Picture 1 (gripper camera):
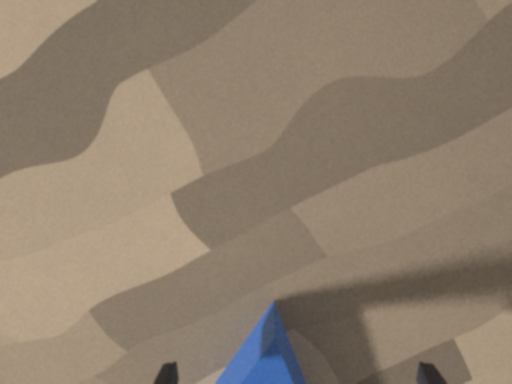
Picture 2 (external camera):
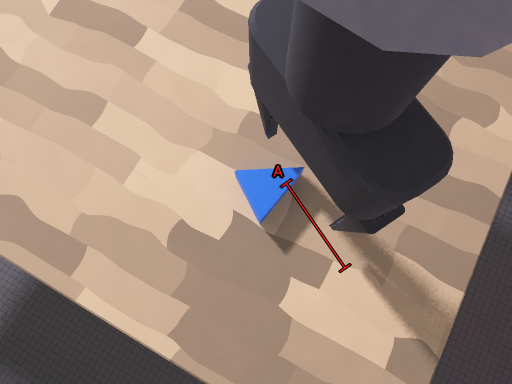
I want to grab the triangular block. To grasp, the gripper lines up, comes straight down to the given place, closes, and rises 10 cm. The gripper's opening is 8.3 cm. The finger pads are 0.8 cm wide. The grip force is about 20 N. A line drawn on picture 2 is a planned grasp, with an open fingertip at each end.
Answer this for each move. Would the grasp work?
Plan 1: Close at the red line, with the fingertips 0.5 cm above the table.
No
